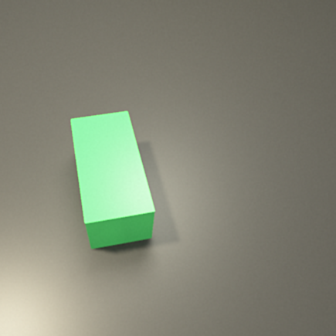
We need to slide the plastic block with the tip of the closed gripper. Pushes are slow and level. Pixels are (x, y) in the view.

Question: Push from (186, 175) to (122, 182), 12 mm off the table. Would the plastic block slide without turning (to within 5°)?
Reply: Yes
